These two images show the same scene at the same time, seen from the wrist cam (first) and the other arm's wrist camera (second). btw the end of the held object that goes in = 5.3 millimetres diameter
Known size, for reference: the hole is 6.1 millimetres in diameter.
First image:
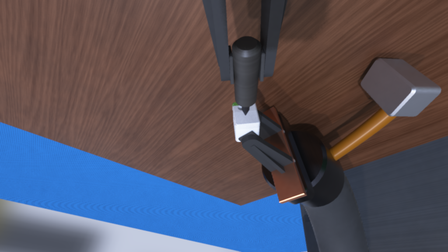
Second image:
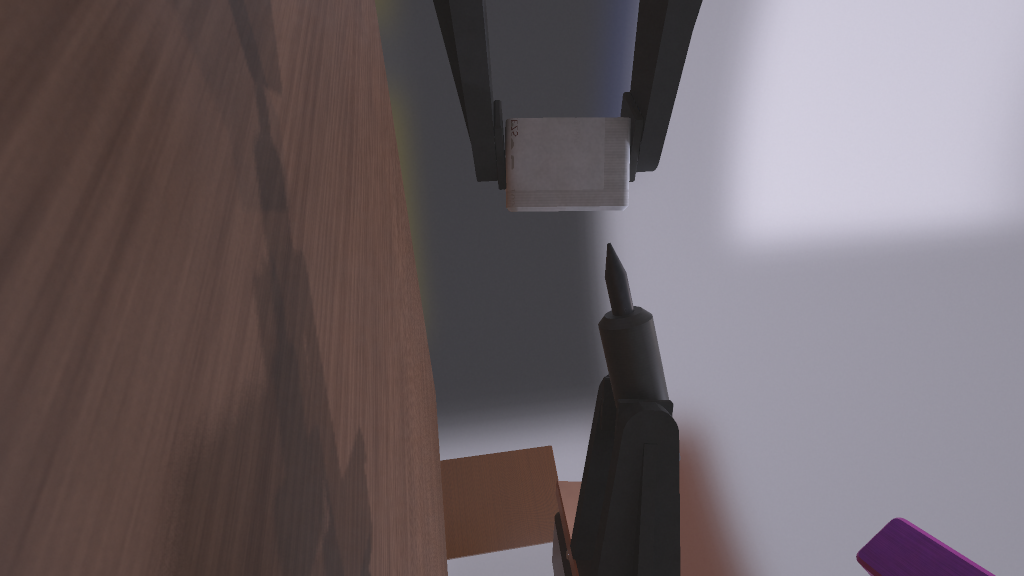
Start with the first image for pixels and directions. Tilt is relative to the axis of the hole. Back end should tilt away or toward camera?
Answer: away
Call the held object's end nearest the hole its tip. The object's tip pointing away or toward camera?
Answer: away
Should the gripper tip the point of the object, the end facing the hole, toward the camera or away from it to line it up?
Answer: Toward the camera
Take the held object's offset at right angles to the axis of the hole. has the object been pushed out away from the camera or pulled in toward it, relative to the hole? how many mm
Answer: pulled in toward the camera, 16.1 mm
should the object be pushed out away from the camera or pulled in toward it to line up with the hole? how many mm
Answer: pushed out away from the camera, 16.1 mm
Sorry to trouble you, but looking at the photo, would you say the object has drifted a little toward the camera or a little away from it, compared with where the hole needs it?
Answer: toward
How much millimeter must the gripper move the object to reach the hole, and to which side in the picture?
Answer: 2.7 mm to the left
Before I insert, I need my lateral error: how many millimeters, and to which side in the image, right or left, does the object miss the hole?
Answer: 2.7 mm, right
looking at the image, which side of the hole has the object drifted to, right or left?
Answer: right
